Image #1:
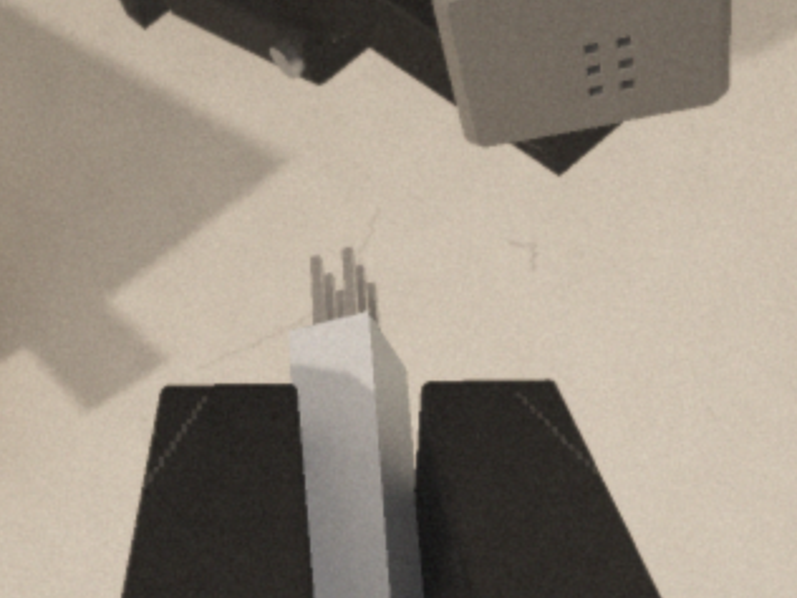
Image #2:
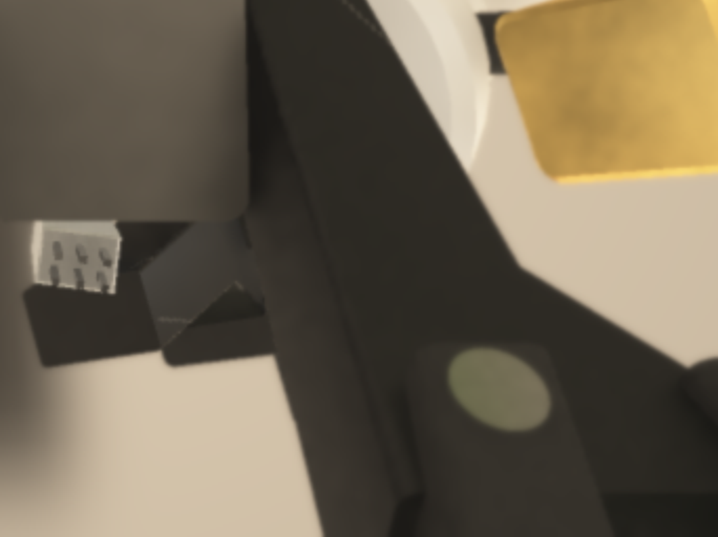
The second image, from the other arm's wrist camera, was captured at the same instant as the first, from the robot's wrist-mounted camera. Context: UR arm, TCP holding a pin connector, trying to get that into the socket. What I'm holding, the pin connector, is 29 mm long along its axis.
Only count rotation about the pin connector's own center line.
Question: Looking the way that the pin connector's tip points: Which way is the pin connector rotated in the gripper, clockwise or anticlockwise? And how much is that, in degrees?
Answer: 24° anticlockwise
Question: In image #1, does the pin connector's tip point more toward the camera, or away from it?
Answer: away
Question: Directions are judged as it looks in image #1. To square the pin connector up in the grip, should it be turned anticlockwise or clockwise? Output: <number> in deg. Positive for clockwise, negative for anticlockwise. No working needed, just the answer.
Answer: 24
